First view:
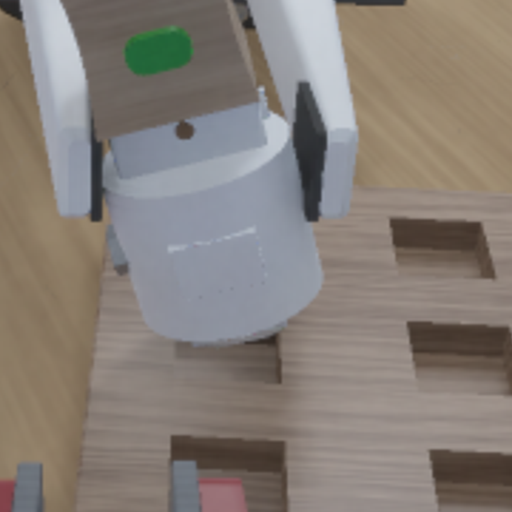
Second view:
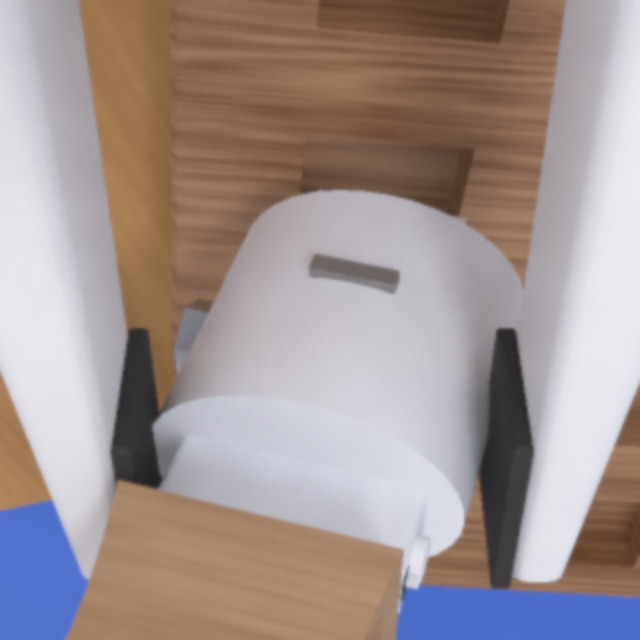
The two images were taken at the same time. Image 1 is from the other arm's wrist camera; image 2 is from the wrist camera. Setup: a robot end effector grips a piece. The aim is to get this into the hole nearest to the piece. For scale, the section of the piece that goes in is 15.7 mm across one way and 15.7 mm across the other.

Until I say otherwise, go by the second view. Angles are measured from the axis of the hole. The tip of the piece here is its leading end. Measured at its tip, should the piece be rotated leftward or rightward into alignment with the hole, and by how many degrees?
Leftward, 15.7°
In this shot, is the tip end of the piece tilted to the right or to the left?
It's tilted to the right.
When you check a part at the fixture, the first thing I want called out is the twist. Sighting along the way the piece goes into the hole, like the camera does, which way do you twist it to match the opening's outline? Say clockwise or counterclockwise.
clockwise
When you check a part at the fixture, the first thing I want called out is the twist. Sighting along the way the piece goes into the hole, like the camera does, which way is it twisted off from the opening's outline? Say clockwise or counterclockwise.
counterclockwise
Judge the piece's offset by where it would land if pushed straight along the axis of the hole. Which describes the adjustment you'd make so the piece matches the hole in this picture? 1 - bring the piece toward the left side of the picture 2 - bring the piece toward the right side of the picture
1
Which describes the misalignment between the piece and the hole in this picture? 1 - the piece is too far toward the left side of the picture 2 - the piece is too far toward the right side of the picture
2
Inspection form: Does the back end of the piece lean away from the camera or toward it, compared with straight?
The back end leans 3.2° toward the camera.
